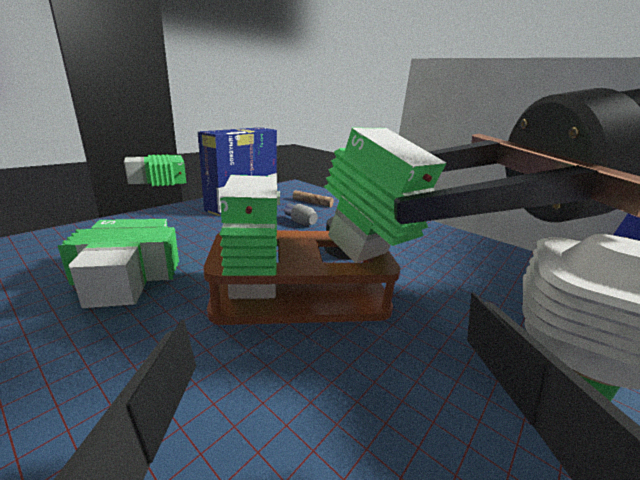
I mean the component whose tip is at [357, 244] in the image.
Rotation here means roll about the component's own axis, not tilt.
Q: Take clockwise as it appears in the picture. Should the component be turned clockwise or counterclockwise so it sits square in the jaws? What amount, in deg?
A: clockwise, 31.9 degrees

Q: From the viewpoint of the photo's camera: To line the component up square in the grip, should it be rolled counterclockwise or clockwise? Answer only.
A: clockwise

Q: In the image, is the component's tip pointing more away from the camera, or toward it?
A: away
